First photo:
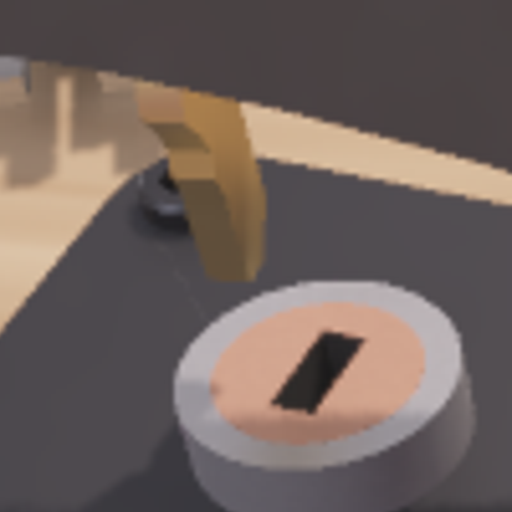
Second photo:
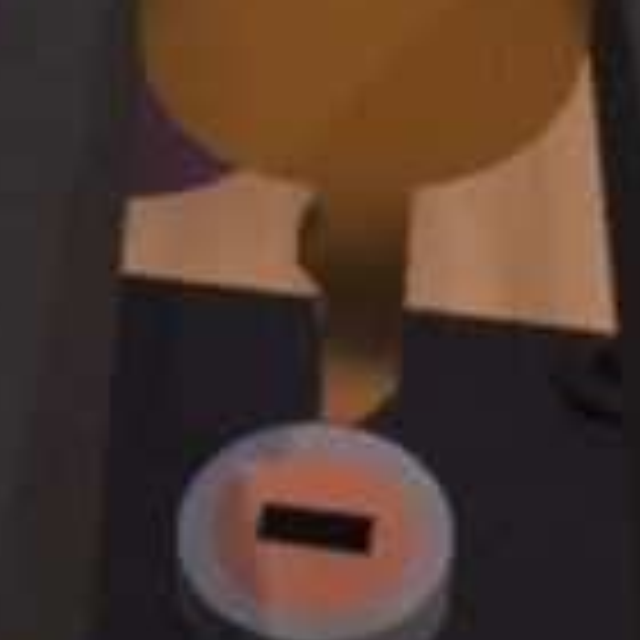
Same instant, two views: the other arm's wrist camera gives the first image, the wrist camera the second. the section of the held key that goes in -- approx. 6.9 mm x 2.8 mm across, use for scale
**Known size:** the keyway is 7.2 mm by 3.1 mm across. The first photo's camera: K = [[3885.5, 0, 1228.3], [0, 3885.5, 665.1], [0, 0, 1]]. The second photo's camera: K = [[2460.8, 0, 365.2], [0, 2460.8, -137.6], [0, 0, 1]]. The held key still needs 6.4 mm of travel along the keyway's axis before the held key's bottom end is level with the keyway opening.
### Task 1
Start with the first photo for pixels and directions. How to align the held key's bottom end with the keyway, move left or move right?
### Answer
right

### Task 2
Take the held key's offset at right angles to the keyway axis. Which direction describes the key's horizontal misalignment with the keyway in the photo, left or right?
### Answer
Left

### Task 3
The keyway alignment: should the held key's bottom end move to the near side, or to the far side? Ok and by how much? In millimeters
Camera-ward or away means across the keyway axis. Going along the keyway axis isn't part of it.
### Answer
3 mm to the near side

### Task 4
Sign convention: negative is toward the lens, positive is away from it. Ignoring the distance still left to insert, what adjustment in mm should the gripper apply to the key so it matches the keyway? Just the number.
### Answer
-3

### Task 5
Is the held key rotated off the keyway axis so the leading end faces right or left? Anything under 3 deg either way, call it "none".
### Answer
none

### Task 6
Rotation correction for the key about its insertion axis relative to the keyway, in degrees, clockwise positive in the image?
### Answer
+8

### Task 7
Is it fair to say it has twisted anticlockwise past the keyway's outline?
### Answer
Yes
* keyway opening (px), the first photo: (318,372)
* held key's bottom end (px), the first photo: (235,270)
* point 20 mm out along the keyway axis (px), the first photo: (252,108)
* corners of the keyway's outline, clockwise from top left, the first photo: (322,330), (367,339), (313,415), (267,405)
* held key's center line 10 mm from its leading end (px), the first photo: (196,134)
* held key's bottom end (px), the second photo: (340,406)
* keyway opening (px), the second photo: (315,528)
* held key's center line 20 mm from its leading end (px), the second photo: (355,161)
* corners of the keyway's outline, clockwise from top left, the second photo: (262,502), (375,517), (369,555), (254,540)
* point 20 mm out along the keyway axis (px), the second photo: (321,301)
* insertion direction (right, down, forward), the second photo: [-0.03, 0.82, 0.58]
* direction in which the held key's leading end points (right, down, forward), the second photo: [-0.05, 0.83, 0.55]
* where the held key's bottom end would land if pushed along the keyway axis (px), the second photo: (337,474)
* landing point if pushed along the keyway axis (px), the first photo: (256,350)

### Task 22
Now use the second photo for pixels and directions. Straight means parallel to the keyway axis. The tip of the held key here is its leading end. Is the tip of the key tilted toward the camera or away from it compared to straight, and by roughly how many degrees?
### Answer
Toward the camera, 2°

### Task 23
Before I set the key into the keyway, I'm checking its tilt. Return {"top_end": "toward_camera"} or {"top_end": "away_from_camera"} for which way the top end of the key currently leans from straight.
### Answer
{"top_end": "away_from_camera"}
